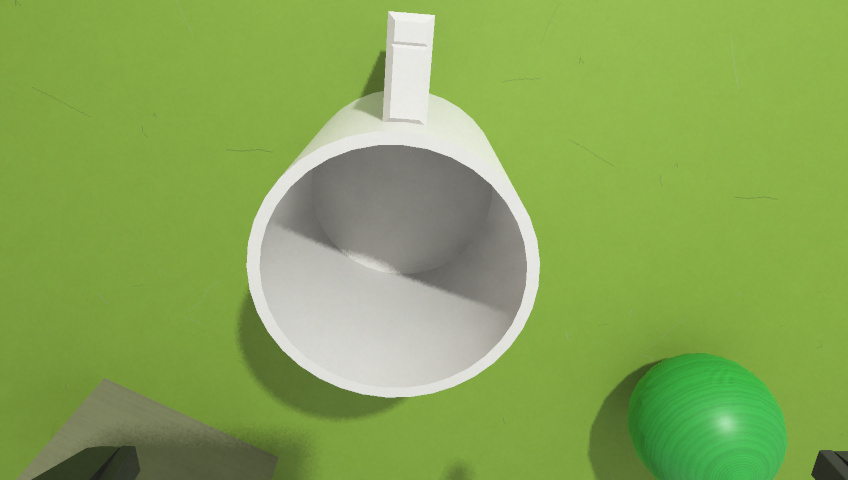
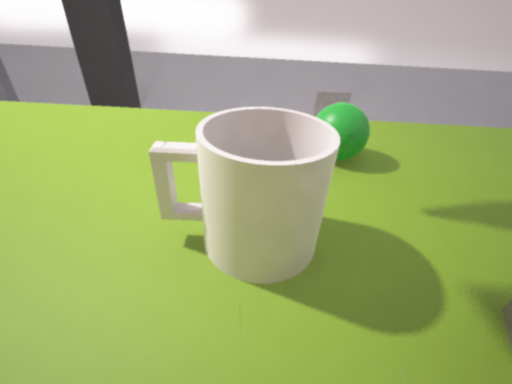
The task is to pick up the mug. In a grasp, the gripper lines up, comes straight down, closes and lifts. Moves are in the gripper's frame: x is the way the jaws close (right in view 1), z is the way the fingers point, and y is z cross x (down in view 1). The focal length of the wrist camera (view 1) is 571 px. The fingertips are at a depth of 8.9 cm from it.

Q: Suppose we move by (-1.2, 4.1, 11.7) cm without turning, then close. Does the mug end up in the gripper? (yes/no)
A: no

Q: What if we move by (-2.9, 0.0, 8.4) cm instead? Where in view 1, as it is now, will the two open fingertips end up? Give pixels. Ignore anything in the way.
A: (170, 247) and (531, 251)

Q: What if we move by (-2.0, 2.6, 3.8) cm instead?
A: (147, 426) and (598, 429)

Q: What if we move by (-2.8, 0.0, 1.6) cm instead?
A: (23, 392) and (606, 396)

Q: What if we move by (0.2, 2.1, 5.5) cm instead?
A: (258, 364) and (663, 368)

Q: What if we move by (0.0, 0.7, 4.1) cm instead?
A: (227, 351) and (689, 355)

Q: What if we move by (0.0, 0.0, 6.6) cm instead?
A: (254, 274) and (652, 278)

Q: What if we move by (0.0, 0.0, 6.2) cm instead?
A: (249, 281) and (658, 285)
